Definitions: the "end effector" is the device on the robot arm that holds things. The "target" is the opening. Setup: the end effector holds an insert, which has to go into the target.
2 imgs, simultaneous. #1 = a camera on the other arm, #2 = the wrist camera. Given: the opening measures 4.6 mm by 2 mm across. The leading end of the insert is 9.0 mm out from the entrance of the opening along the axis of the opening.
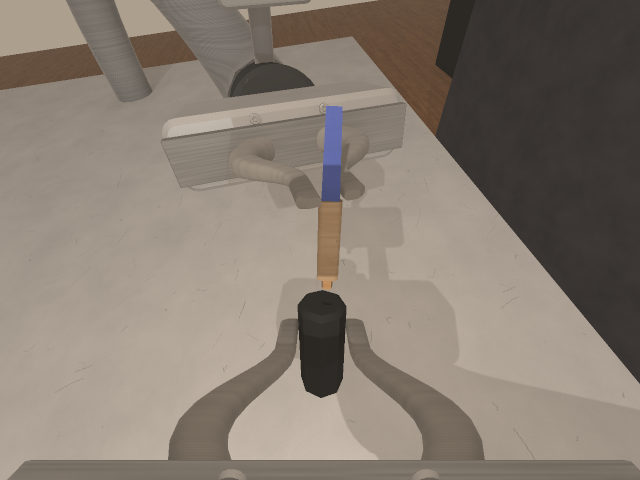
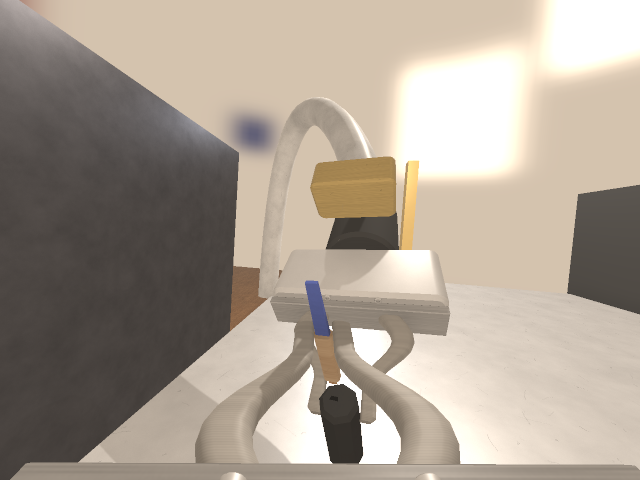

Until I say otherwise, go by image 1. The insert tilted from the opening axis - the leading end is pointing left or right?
Left
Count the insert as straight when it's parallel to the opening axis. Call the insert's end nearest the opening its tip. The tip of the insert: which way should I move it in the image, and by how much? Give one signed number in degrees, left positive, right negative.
-2°
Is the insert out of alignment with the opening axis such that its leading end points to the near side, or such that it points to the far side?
Near side
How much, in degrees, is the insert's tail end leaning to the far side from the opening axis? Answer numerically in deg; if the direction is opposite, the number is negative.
3
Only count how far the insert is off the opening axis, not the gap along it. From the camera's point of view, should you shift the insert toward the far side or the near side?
The far side
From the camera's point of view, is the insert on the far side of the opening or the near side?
The near side
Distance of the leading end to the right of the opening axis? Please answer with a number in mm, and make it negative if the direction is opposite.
-0.2
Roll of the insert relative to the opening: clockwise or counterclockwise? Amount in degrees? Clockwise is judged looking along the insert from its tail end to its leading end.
Can't tell exactly from this view: somewhere between 5° clockwise and 23° counterclockwise. A closer look or another angle would help.
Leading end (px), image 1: [326, 288]
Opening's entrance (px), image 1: [327, 303]
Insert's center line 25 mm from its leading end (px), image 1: [329, 226]
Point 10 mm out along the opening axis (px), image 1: [327, 282]
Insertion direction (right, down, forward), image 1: [0.01, 0.90, 0.43]
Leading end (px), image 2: [333, 382]
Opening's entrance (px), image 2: [334, 398]
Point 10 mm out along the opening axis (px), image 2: [332, 385]
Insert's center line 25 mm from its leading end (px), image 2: [326, 348]
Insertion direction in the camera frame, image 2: [0.13, 0.89, 0.45]
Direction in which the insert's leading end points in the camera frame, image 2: [0.16, 0.86, 0.48]
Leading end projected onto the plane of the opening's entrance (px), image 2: [335, 394]
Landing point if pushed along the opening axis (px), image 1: [326, 306]
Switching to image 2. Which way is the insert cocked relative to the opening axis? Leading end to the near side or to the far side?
Far side
